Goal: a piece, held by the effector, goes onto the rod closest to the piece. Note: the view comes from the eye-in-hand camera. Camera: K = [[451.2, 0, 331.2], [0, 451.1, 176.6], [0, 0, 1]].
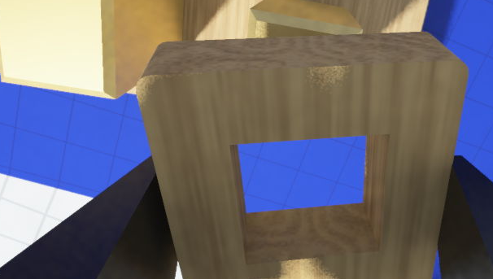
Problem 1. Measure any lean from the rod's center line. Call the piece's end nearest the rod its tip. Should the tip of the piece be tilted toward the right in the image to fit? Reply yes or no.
yes
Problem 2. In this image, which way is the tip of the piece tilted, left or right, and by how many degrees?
Left, 7 degrees
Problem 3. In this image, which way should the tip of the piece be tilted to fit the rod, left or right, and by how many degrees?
Right, 7 degrees
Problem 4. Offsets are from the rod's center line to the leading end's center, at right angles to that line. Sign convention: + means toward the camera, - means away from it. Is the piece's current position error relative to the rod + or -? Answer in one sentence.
The error is -.
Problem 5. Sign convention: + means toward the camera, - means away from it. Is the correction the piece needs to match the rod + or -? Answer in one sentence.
The correction is +.
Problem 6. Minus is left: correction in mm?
-2.5 mm
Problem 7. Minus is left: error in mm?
2.5 mm
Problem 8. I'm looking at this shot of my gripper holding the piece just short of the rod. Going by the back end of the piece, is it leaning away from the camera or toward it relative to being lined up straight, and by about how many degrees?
Away from the camera, 8°
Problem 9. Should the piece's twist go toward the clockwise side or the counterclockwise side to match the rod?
clockwise
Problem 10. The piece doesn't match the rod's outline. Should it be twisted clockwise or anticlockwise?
clockwise
